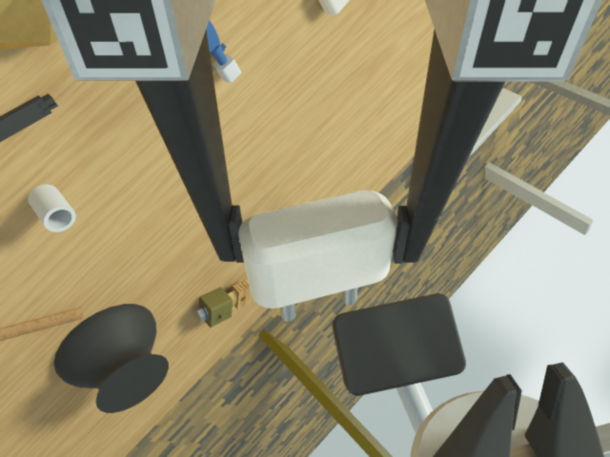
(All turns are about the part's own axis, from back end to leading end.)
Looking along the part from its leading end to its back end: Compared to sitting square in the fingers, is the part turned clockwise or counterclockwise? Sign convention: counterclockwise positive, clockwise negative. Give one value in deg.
-17.0
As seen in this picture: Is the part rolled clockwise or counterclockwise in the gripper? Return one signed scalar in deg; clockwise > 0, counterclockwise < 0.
-17.0
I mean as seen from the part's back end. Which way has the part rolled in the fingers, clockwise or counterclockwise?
counterclockwise
